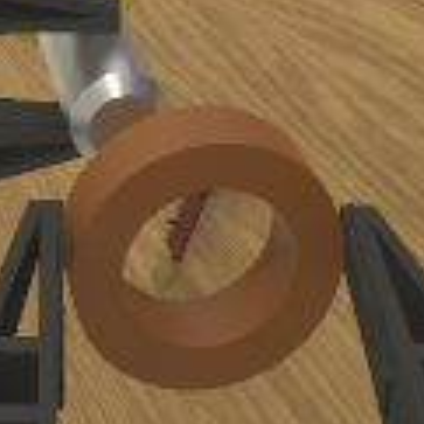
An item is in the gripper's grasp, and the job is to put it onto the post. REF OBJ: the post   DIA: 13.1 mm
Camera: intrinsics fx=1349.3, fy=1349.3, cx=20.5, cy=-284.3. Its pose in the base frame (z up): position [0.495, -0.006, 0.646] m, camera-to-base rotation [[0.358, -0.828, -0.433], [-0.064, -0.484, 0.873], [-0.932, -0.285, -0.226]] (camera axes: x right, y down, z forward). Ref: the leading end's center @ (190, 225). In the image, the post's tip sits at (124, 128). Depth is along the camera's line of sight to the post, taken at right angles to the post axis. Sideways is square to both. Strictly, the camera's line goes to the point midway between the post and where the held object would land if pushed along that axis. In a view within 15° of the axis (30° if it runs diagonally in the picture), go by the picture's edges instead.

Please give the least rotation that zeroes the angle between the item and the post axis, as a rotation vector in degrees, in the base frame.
[0, 0, 0]

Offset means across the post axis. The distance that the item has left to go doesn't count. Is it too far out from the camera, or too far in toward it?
Too far out from the camera, 2 mm.

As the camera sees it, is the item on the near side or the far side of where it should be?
the far side

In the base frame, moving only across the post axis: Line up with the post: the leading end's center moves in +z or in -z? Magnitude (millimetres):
+z, 3 mm

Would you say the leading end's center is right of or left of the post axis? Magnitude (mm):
Right, 3 mm

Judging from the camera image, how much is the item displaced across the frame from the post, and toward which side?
3 mm toward the right
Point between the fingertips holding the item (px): (200, 220)
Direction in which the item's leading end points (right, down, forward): [-0.15, -0.23, 0.96]
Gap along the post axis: 19 mm
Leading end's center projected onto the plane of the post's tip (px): (149, 133)
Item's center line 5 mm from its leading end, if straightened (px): (202, 252)
